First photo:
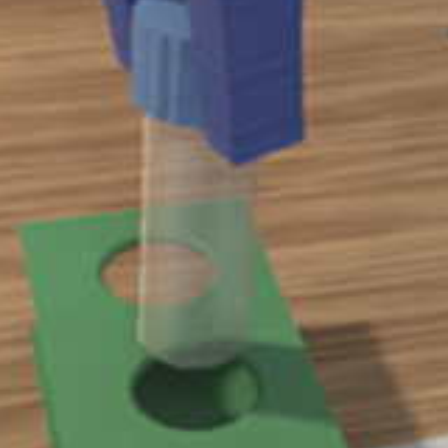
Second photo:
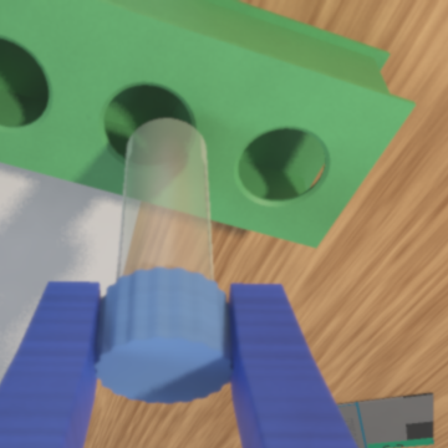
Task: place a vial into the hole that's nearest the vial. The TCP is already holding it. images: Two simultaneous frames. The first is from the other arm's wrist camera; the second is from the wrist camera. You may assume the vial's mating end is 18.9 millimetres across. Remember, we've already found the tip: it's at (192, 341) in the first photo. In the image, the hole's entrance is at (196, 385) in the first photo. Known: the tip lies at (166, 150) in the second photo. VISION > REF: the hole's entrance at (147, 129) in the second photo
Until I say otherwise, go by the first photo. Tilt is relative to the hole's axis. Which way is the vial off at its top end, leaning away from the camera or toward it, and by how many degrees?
Away from the camera, 6°
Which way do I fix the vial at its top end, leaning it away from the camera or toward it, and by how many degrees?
Toward the camera, 6°
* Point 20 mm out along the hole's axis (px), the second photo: (138, 177)
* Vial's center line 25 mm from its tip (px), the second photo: (165, 225)
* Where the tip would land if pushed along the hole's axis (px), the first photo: (192, 366)
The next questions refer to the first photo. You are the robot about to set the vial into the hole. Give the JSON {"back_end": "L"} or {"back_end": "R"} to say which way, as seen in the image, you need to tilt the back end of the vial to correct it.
{"back_end": "L"}
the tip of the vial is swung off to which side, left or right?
left
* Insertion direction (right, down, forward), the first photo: [-0.03, 0.76, 0.64]
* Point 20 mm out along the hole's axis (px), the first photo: (195, 295)
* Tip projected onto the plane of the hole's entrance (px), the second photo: (168, 137)
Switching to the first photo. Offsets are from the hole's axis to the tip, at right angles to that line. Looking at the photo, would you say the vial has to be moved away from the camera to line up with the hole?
No
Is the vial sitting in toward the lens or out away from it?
out
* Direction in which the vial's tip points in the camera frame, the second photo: [0.01, -0.80, 0.60]
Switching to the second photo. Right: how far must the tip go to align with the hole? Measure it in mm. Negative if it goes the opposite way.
-5.3
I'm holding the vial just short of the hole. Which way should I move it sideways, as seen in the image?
Left.
